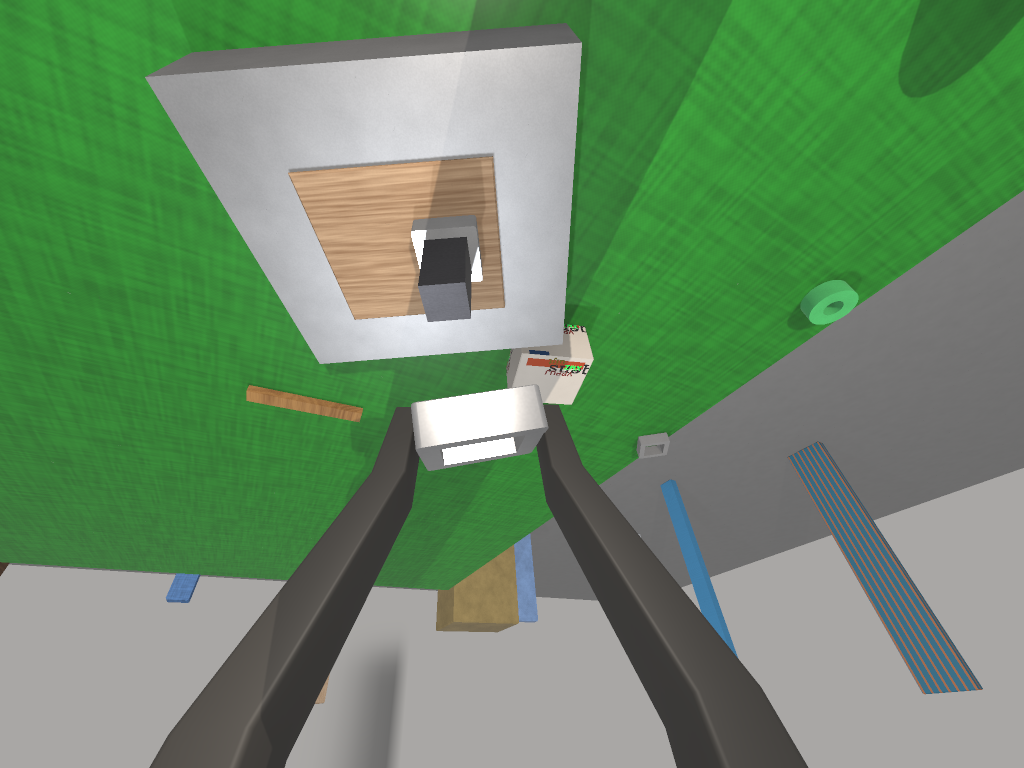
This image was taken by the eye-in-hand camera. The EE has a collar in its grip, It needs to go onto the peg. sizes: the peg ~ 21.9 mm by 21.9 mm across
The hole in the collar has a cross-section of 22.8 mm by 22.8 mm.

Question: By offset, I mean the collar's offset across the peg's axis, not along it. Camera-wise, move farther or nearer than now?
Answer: Farther

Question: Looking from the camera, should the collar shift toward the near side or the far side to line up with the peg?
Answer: Far side

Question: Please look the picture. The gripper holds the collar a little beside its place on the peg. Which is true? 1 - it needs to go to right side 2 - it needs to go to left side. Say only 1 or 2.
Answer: 2

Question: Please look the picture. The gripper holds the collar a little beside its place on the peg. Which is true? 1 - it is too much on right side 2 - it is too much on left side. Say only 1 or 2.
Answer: 1

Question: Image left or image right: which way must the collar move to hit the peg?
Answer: Image left

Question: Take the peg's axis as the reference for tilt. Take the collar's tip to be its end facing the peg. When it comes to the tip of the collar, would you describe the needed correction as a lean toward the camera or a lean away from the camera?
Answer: Away

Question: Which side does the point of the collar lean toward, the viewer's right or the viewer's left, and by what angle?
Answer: The viewer's left, 10°

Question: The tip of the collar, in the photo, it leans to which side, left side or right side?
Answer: left

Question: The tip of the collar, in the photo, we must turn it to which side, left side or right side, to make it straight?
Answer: right
